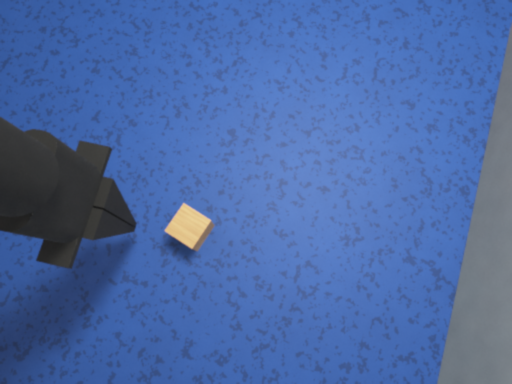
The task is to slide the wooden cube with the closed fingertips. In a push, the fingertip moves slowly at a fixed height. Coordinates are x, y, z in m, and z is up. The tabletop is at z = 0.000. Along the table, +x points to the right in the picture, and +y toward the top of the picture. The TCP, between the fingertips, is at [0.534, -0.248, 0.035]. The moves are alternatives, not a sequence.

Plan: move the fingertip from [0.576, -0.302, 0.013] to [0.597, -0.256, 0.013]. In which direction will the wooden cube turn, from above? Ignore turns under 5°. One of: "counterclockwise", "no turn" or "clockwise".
counterclockwise

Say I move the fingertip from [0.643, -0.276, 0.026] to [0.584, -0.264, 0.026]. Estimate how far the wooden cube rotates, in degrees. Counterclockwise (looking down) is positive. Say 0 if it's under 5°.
-42

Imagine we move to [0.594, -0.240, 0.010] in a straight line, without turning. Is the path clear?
No

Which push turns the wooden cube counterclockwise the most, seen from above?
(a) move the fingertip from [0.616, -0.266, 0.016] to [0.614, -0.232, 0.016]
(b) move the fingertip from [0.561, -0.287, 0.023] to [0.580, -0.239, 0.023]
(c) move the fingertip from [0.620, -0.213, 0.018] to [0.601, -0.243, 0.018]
(a)

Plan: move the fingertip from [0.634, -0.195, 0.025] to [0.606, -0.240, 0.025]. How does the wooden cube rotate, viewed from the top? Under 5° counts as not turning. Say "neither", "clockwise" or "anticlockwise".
clockwise

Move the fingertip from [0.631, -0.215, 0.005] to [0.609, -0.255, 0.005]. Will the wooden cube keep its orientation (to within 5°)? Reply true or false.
false
